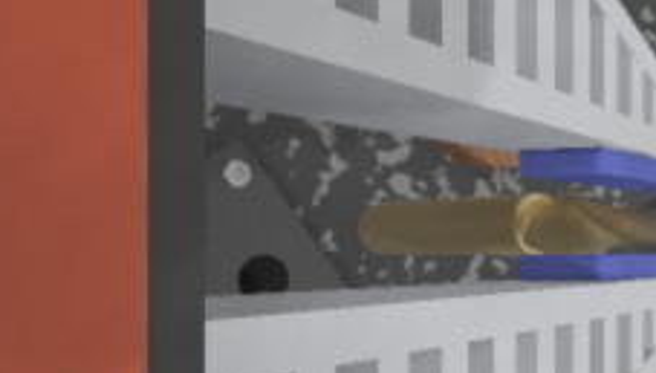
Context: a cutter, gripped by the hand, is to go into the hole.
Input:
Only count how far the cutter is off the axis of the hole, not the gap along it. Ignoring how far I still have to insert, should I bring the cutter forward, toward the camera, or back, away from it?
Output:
I should bring it back.
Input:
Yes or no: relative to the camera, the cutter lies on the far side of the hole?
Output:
No
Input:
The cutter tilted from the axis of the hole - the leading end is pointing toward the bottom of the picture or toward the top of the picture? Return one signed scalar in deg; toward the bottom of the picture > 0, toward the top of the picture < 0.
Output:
1
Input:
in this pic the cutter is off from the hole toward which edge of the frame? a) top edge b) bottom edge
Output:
a
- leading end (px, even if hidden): (380, 228)
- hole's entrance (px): (264, 280)
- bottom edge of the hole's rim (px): (263, 306)
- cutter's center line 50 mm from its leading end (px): (592, 222)
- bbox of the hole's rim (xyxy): [237, 254, 289, 306]
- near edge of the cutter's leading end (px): (361, 227)
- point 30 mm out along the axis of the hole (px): (339, 285)
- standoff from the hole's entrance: 49.5 mm
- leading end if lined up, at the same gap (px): (399, 289)
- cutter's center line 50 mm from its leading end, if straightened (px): (591, 226)
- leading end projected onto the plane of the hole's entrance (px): (246, 229)
